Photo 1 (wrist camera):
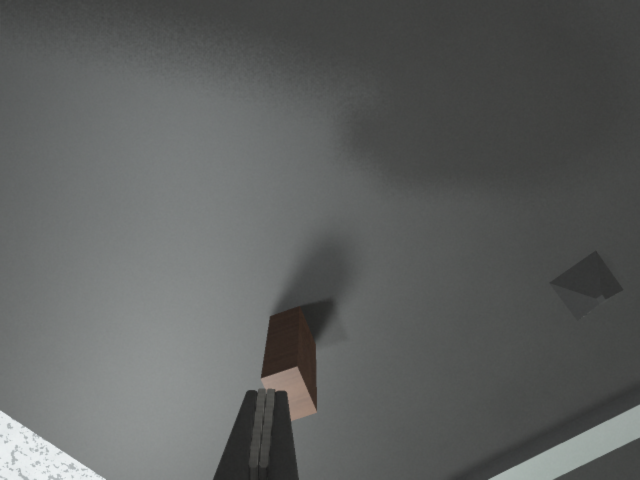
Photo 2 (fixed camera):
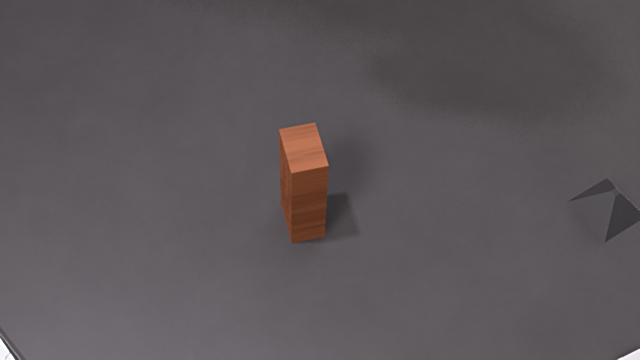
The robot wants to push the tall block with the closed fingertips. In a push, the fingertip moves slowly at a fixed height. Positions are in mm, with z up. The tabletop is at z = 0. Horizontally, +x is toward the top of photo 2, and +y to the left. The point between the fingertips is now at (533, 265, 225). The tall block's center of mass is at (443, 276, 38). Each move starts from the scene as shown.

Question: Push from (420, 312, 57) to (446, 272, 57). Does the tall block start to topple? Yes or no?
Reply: Yes

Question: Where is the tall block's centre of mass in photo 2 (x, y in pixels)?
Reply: (302, 185)

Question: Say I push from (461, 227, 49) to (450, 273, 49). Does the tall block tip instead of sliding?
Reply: Yes
